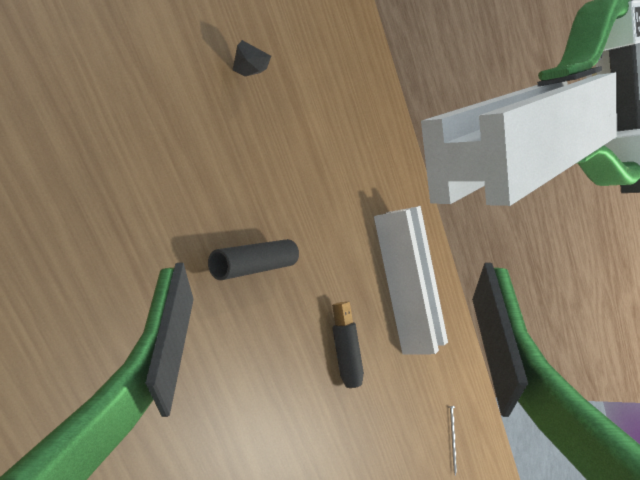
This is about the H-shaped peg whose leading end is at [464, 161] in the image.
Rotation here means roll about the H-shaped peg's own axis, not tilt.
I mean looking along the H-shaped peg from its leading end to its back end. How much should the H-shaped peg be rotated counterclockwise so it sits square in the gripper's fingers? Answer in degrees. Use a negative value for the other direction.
4
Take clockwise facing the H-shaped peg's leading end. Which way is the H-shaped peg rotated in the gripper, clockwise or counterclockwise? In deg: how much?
4 deg clockwise
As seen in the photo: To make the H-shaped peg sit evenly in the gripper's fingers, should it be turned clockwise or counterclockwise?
counterclockwise
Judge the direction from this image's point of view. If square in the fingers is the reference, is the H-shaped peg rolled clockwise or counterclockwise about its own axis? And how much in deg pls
4 deg clockwise
